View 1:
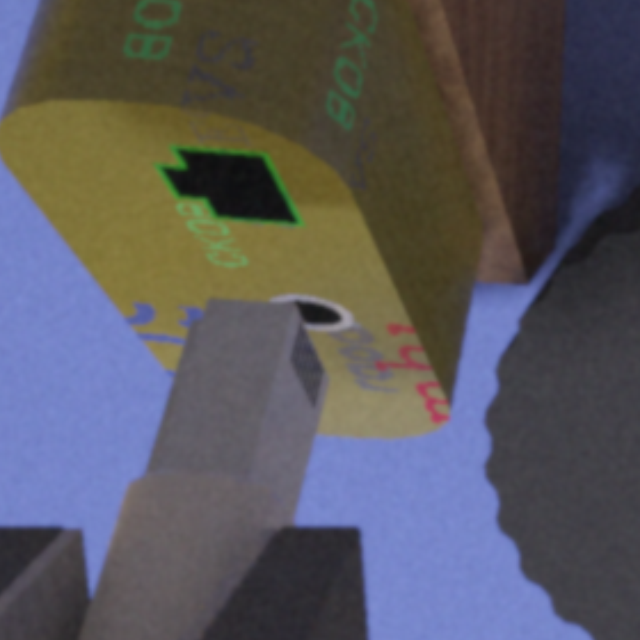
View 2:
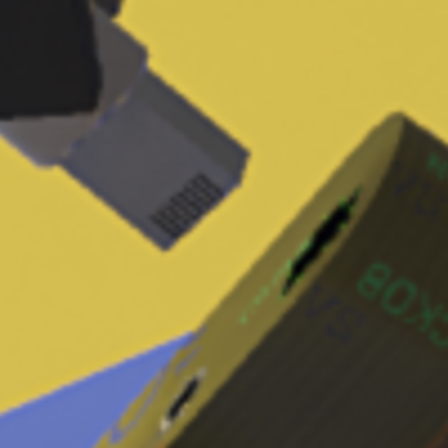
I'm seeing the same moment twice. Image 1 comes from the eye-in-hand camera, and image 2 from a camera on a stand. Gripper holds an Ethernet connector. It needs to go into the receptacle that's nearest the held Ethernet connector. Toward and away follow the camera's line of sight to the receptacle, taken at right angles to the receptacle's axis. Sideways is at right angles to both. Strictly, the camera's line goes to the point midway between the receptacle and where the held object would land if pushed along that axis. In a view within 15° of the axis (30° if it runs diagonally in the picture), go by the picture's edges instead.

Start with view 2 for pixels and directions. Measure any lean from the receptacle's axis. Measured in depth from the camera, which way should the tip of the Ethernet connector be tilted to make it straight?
Toward the camera

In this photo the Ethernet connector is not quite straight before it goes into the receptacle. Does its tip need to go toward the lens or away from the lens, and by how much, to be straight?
Toward the lens, 3.8°

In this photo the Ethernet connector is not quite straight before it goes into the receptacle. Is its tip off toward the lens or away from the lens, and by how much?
Away from the lens, 3.8°

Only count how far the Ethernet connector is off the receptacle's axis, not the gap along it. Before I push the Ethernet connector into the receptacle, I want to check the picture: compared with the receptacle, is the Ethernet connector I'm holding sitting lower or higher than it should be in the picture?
lower

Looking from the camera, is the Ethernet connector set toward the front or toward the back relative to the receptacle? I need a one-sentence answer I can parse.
It is set toward the front.

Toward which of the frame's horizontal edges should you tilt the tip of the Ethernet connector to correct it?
Toward the top edge
